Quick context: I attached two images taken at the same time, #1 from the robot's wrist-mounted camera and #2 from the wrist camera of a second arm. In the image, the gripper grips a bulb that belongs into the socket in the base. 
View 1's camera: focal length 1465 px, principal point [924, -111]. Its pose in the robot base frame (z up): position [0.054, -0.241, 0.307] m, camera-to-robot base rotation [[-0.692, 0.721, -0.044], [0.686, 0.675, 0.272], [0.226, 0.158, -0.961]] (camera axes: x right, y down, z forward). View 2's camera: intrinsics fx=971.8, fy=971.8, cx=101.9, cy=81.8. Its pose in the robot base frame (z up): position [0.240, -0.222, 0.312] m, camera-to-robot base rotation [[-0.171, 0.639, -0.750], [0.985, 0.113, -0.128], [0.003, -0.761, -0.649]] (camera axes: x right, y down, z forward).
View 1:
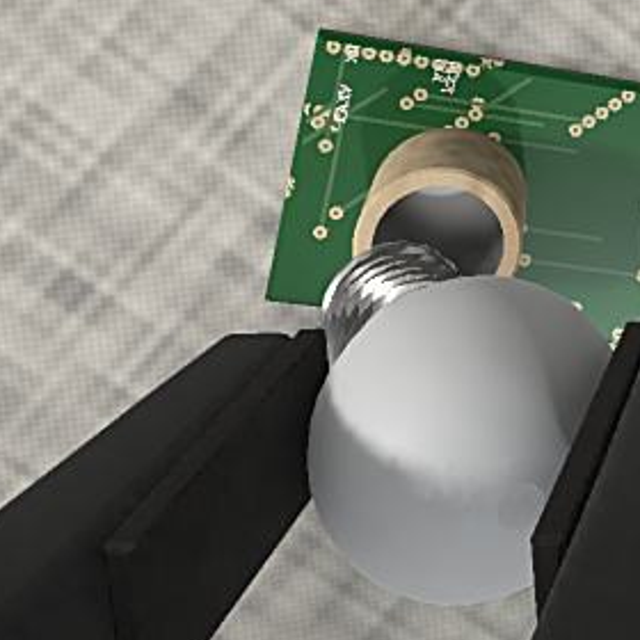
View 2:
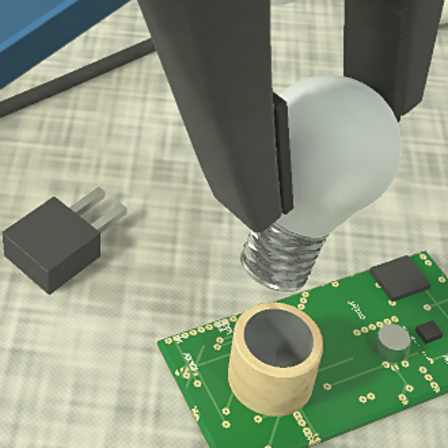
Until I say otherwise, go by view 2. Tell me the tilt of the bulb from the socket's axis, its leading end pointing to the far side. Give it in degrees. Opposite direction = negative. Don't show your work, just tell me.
-15.9
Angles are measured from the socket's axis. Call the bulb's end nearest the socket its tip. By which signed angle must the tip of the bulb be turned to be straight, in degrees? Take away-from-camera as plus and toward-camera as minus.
+15.9°
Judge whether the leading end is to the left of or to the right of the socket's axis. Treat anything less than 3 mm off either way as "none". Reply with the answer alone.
left
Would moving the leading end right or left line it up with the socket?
right
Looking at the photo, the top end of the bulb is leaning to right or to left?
right
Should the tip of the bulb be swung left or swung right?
It should be swung right.
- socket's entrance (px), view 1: [438, 246]
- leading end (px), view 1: [390, 305]
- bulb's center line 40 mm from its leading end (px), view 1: [510, 490]
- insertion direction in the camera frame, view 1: [-0.23, -0.16, 0.96]
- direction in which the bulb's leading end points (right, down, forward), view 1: [-0.54, -0.12, 0.84]
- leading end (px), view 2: [272, 269]
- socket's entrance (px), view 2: [278, 337]
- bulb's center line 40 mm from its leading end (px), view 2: [349, 98]
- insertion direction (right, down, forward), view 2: [0.00, 0.76, 0.65]
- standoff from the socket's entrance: 21.4 mm
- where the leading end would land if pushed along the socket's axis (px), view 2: [260, 334]
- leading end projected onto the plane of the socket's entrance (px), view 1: [413, 224]
